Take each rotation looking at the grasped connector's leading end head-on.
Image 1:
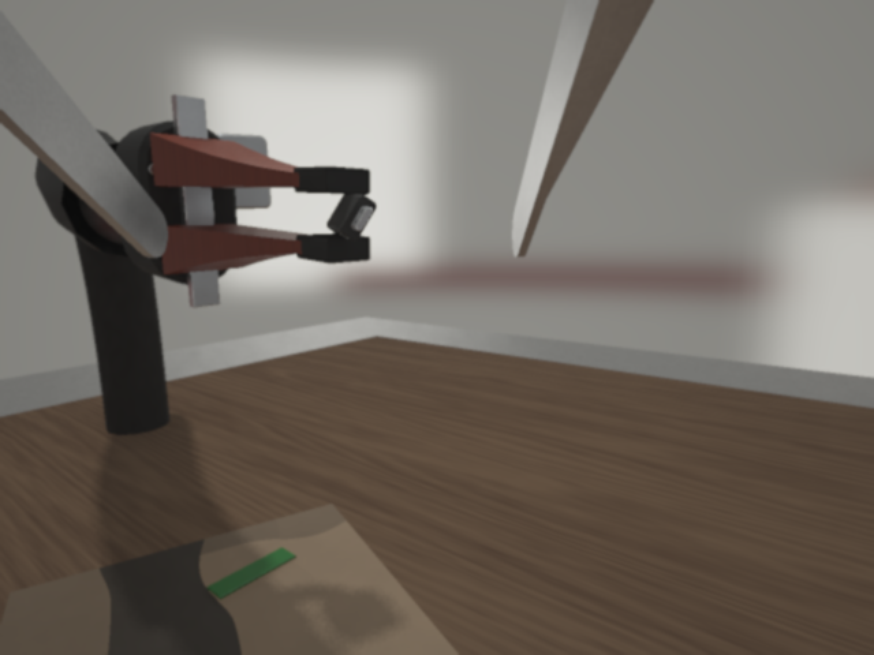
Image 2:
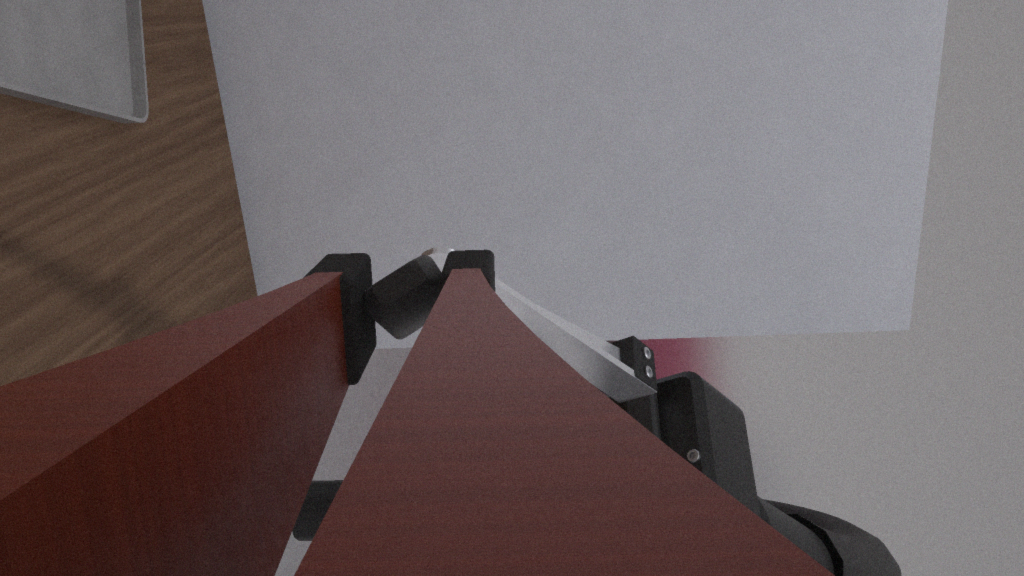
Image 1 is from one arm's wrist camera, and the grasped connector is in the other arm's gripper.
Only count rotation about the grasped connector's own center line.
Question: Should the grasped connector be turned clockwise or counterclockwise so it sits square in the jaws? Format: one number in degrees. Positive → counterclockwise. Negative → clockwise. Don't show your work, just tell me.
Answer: 31.8
